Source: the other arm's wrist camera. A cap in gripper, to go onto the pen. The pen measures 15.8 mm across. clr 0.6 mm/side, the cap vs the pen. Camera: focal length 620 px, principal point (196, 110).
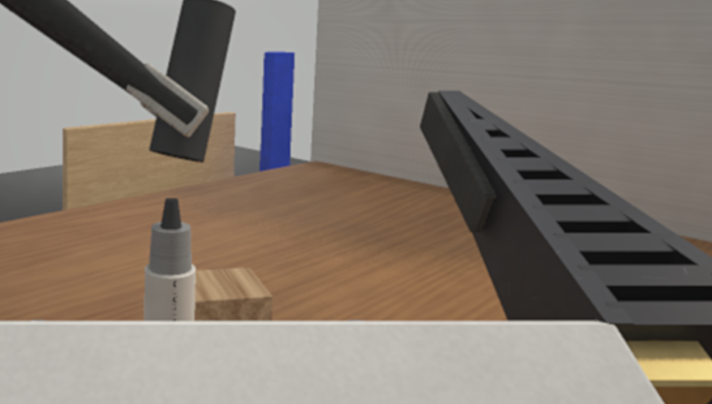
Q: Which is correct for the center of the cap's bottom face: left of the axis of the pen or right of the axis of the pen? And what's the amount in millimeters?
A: Right, 1 mm
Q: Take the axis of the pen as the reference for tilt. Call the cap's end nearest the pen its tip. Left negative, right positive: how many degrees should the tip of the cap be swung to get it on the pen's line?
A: 11°
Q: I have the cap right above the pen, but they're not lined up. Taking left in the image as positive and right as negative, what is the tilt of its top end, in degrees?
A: -11°
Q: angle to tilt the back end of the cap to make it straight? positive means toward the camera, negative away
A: +15°
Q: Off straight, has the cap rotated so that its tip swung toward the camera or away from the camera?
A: Toward the camera
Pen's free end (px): (171, 199)
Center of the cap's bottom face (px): (176, 156)
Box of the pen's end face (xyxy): [165, 197, 178, 201]
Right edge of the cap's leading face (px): (203, 162)
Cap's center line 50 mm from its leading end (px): (205, 24)
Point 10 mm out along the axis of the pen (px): (172, 172)
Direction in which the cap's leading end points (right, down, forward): [-0.21, 0.97, -0.13]
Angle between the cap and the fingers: 65 degrees
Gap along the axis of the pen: 16 mm
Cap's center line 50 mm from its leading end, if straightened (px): (179, 16)
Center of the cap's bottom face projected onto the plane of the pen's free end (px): (175, 198)
